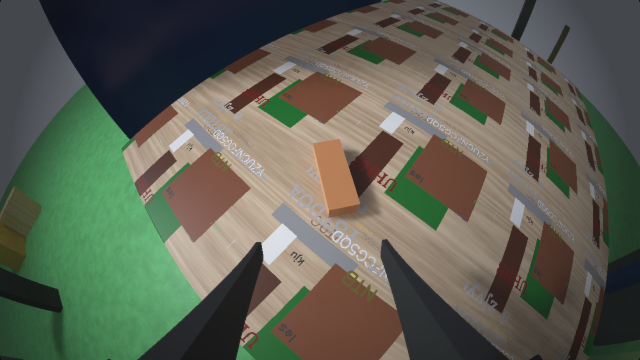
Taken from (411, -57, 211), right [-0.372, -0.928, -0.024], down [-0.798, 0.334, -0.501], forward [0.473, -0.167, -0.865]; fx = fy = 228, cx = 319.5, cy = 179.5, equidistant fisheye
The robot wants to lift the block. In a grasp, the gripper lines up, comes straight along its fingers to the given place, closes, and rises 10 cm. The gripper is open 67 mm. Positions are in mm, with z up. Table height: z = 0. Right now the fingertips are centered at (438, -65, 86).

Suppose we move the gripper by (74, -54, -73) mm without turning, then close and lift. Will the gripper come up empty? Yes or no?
No

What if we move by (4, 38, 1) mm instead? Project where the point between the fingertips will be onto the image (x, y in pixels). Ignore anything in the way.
(255, 265)

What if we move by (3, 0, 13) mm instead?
(318, 239)

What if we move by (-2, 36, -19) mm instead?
(270, 278)

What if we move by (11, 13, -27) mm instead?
(297, 251)

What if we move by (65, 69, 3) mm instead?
(191, 192)

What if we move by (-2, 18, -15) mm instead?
(296, 268)

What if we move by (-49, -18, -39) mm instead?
(373, 312)
